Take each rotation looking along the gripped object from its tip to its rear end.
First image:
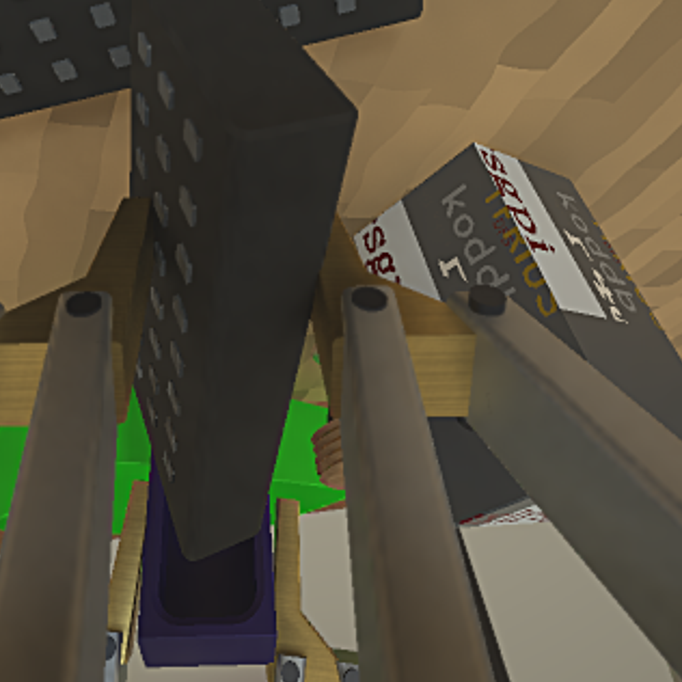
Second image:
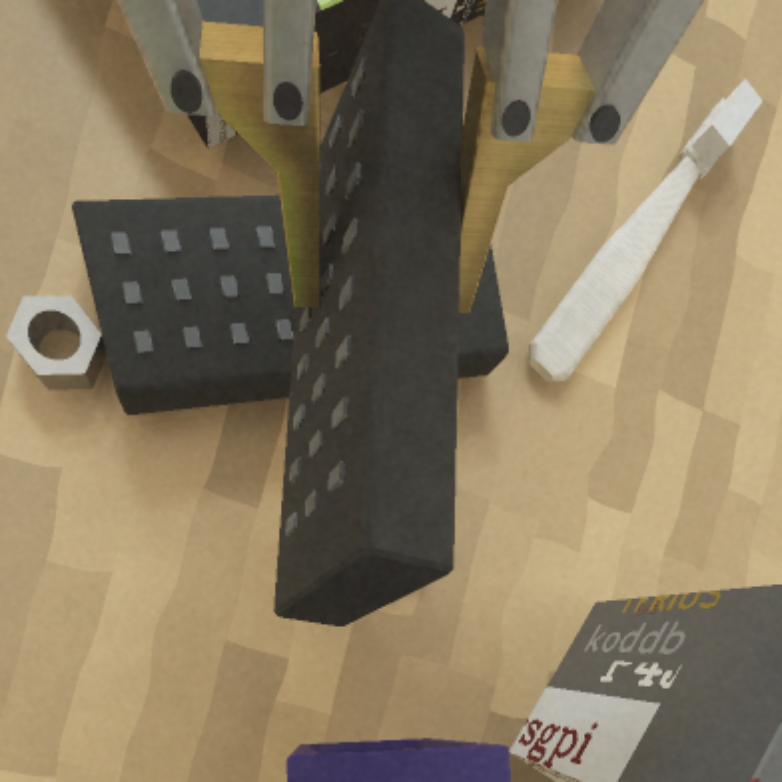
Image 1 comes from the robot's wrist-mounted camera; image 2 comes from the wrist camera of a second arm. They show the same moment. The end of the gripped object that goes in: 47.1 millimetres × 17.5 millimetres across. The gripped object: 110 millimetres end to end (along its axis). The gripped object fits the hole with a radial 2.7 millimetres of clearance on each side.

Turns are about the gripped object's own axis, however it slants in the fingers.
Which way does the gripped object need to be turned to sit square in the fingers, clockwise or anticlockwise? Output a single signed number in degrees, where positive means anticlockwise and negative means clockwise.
+21
